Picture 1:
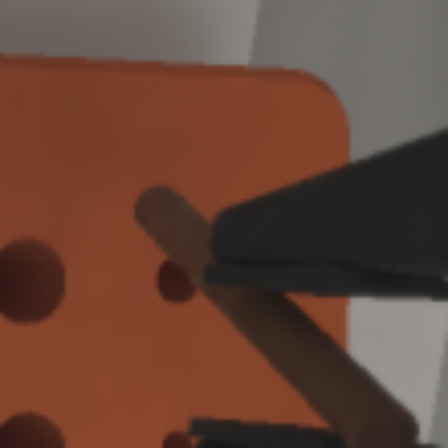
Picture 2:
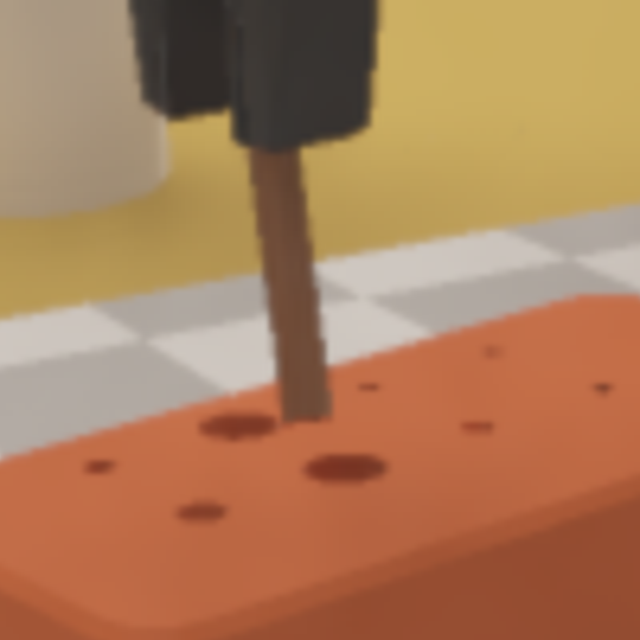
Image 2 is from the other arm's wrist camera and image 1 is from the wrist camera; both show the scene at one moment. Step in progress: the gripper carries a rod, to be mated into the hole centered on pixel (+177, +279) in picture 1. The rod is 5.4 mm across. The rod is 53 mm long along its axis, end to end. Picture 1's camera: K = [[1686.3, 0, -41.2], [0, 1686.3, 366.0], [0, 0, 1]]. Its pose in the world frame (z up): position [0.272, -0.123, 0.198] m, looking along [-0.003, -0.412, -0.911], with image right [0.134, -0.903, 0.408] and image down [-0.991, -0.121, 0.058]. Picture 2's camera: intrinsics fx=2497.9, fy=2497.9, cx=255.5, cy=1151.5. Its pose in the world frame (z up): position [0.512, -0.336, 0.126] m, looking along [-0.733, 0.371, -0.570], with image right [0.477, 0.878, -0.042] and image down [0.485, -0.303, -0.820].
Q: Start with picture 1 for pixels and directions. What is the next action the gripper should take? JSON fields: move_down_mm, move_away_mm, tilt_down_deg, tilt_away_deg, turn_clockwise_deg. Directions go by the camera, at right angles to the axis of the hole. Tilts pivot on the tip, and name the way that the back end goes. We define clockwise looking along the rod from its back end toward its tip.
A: {"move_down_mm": 7.9, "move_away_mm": 8.3, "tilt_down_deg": -21, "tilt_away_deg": 10, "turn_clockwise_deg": 0}
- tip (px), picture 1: (158, 208)
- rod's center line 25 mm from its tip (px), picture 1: (248, 299)
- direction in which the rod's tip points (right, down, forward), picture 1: [-0.24, -0.42, 0.88]
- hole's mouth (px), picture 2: (202, 512)
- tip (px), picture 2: (308, 420)
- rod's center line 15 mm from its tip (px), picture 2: (288, 267)
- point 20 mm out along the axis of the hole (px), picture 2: (191, 320)
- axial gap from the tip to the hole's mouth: 9.7 mm
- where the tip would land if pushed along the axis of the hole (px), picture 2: (311, 511)
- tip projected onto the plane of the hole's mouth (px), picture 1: (113, 211)
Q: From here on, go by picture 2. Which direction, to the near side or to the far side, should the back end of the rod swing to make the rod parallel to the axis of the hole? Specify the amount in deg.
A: near side, 23°
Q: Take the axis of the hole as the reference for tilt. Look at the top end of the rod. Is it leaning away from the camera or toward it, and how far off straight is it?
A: Away from the camera, 23 degrees
